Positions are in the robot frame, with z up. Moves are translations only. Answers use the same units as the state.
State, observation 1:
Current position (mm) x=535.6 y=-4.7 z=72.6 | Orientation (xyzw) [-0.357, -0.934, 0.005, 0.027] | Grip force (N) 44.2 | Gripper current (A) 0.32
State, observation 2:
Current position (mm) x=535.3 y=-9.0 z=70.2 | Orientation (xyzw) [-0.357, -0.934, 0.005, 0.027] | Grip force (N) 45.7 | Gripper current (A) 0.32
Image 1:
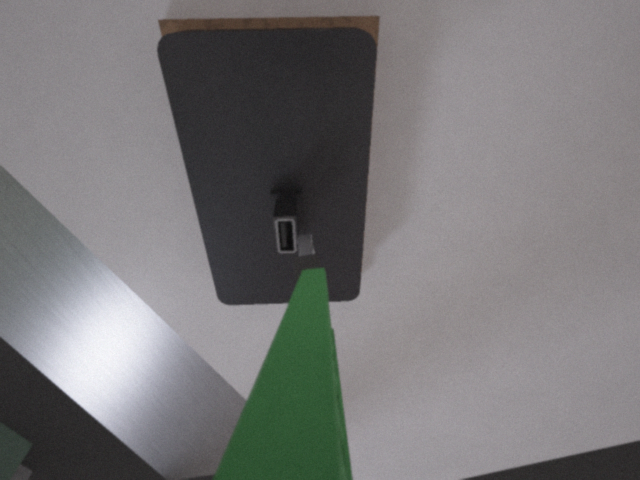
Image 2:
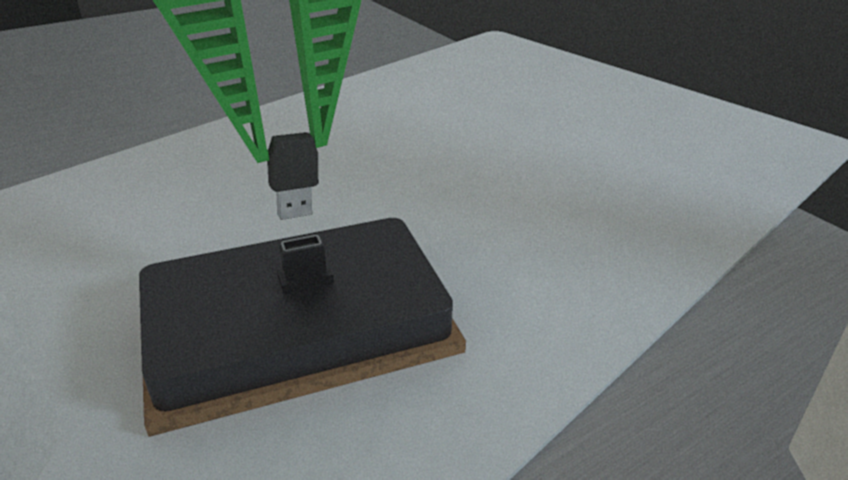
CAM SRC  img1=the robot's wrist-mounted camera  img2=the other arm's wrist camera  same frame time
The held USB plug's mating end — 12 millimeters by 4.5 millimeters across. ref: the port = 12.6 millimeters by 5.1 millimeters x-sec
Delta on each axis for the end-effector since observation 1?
x=-0.3 y=-4.3 z=-2.4
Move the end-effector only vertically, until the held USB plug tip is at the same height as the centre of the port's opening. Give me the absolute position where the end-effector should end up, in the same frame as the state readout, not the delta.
x=535.3 y=-9.0 z=62.4
